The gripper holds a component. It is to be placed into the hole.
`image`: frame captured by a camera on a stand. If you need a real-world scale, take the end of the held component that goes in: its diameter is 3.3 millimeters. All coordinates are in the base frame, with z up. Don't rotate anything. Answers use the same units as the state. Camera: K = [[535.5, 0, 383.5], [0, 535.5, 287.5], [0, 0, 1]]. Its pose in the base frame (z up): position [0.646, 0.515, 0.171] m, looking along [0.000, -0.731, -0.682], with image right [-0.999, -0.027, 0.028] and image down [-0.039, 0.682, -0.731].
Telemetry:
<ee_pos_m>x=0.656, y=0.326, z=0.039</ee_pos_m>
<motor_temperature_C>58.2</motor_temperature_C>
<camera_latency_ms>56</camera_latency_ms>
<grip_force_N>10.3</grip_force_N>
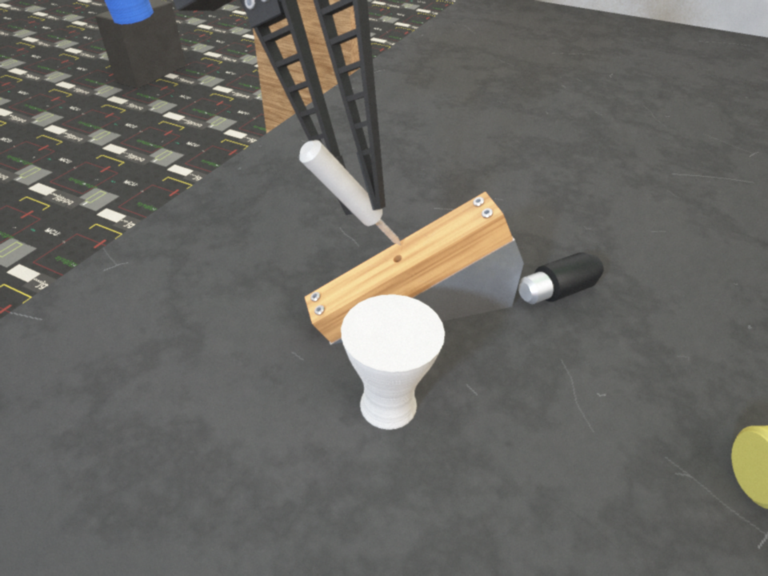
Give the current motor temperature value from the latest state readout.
58.2 C
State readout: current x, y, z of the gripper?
x=0.656, y=0.326, z=0.039
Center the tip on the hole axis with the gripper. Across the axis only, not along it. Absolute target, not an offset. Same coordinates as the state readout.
x=0.658, y=0.333, z=0.037
